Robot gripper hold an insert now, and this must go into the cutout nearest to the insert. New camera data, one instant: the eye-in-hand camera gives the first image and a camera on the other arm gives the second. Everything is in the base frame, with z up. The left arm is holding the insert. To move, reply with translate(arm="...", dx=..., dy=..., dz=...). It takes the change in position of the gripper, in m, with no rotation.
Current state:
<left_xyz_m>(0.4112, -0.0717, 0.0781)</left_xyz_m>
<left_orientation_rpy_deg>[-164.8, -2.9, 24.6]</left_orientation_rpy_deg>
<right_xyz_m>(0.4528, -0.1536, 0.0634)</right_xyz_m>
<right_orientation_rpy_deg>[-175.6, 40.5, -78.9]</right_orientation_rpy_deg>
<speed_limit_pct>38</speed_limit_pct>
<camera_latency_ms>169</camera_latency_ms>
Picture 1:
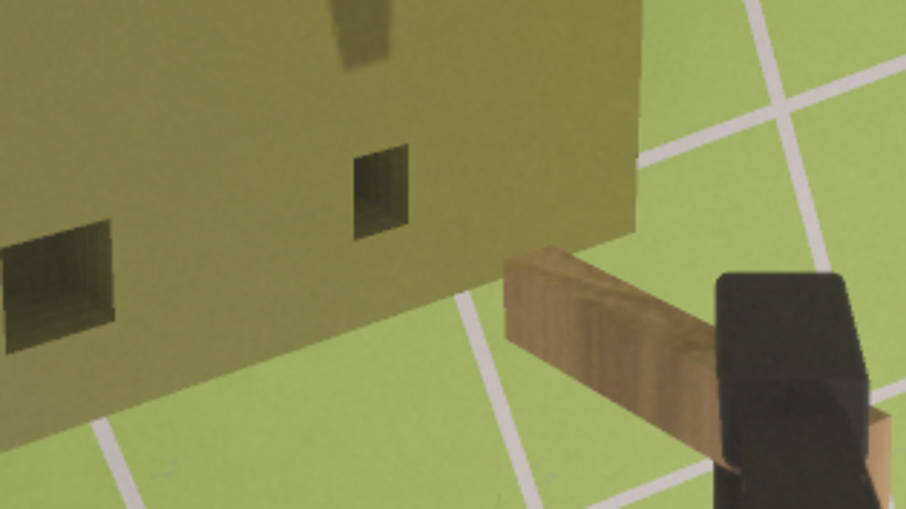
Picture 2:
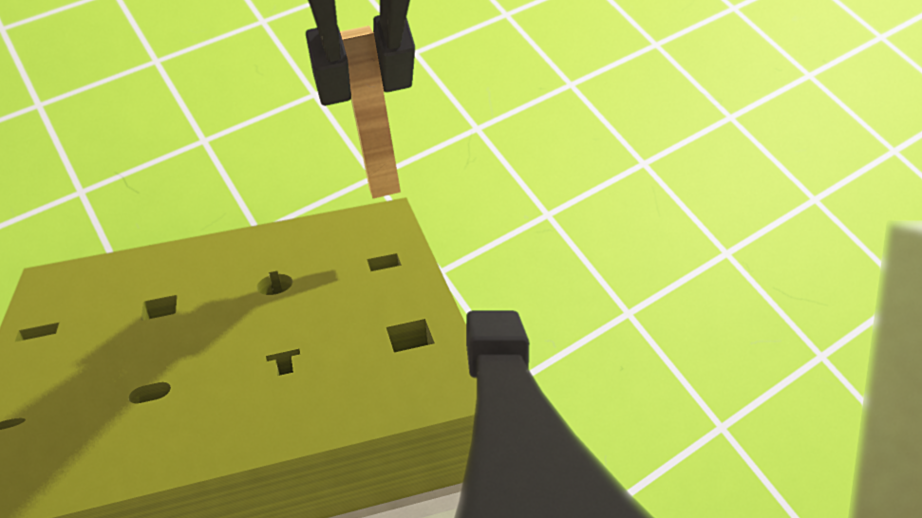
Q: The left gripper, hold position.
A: translate(arm="left", dx=0.0000, dy=0.0000, dz=0.0000)
